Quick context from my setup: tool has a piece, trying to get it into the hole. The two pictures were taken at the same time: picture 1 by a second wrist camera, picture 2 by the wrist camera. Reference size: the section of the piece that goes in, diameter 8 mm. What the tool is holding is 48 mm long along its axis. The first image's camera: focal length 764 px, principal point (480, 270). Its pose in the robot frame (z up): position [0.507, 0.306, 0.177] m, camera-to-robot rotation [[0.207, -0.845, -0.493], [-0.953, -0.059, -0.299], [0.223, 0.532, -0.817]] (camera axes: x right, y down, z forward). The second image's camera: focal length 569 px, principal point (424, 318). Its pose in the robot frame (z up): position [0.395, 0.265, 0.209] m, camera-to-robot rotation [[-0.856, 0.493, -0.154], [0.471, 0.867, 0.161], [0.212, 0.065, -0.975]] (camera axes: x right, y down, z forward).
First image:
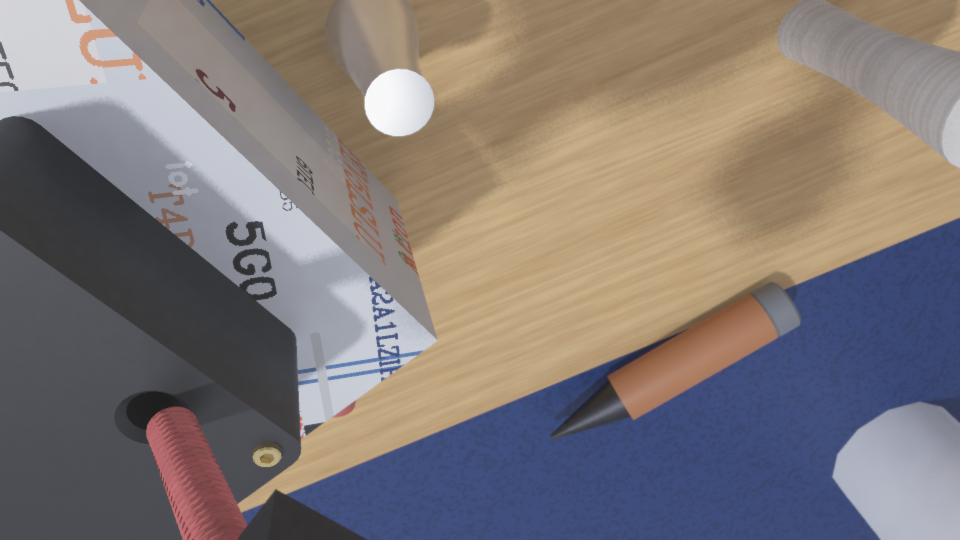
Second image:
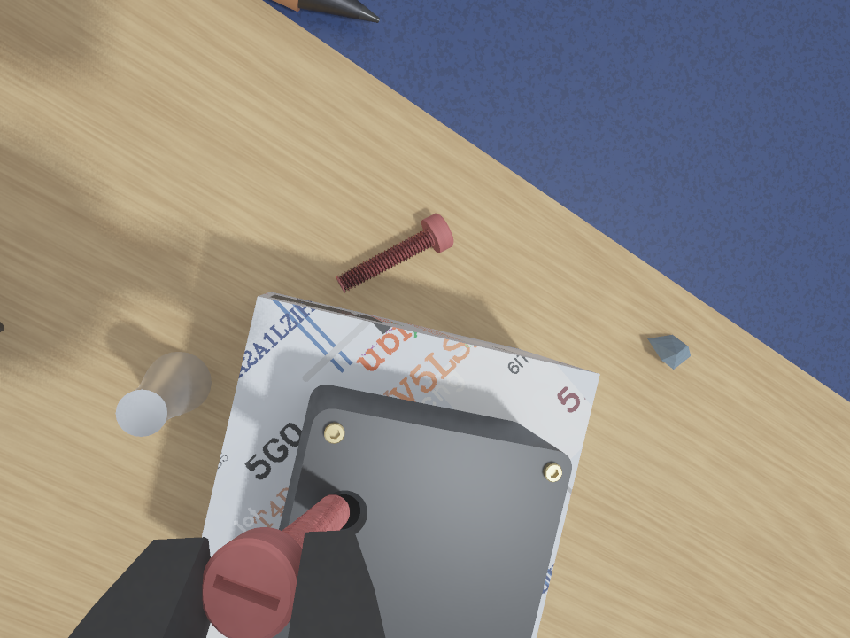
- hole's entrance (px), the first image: (153, 418)
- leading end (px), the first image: (171, 427)
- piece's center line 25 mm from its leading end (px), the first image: (210, 520)
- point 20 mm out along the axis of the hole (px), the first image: (135, 515)
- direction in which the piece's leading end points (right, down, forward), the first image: [-0.52, -0.34, 0.78]
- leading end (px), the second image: (333, 511)
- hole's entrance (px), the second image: (342, 514)
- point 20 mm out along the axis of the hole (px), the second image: (349, 553)
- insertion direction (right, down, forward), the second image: [-0.21, -0.07, 0.98]
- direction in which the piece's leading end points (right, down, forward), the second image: [0.11, 0.09, 0.99]
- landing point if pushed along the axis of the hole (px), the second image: (333, 506)
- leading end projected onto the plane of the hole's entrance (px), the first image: (173, 413)

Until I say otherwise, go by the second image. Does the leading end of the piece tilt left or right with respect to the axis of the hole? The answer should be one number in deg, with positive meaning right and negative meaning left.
17

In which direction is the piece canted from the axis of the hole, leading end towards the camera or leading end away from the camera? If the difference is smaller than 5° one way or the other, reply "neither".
away

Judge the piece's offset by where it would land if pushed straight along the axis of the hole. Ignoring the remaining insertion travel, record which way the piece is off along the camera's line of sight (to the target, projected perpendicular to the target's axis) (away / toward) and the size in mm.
Toward, 3 mm

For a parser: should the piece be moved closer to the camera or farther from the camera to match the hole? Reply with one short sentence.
It should be moved farther from the camera.

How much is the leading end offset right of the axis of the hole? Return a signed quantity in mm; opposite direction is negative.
-2

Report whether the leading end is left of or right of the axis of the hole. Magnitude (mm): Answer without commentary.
left, 2 mm

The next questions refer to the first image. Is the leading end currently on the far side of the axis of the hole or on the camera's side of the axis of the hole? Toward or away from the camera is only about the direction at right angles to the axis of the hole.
camera's side

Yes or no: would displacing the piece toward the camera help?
No

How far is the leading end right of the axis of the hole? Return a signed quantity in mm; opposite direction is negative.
3
